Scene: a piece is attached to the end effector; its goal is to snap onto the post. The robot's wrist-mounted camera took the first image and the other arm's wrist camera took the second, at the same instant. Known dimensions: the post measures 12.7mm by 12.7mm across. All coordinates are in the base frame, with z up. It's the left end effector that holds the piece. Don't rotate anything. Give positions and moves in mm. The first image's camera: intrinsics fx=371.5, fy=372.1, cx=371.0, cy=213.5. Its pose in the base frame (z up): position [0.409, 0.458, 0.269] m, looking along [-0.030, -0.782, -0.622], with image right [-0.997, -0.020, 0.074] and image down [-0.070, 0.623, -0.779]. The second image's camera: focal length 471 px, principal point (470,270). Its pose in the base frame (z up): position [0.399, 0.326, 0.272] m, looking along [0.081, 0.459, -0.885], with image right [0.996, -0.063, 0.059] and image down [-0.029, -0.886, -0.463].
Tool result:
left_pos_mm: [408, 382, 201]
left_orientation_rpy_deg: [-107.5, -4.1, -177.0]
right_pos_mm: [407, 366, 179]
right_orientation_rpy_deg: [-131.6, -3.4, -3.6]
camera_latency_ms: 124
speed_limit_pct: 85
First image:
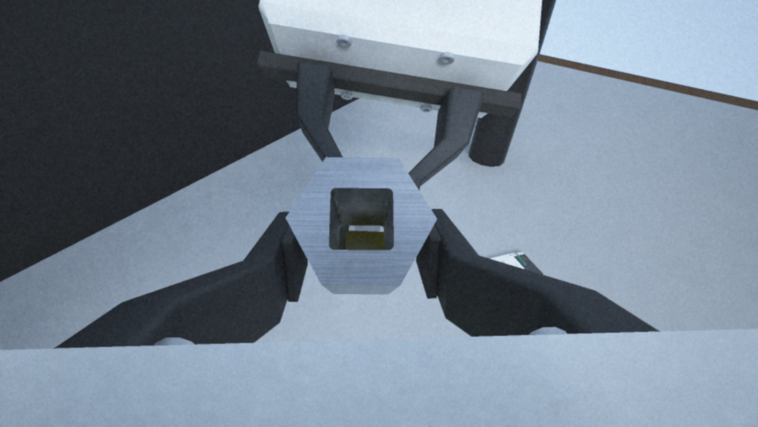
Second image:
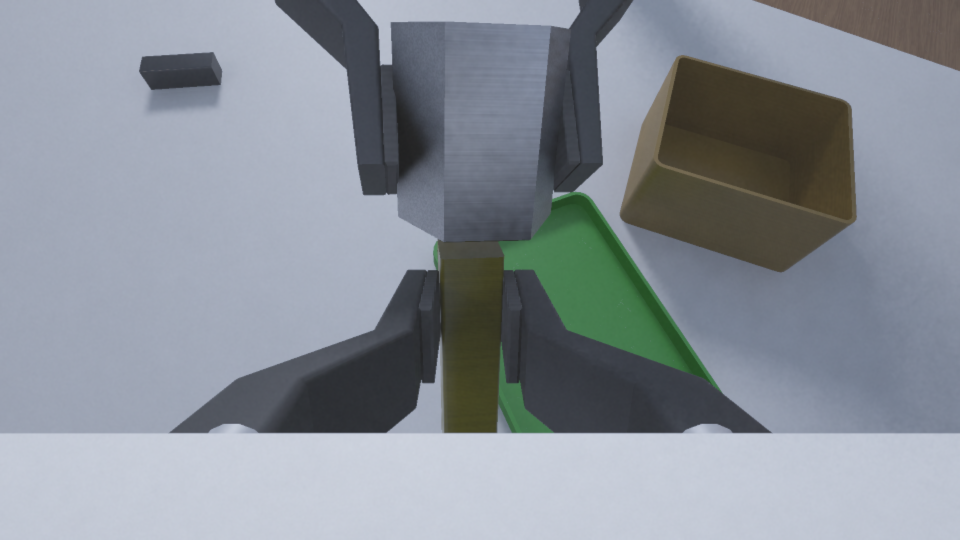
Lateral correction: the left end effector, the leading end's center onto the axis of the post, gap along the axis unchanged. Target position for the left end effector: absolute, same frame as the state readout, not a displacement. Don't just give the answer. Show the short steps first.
Now at [408, 382, 201]
Move by [-1, 0, 0]
x: 408 - 1 = 407
y: 382 + 0 = 382
z: 201 + 0 = 201
=> [407, 382, 201]
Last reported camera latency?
124 ms
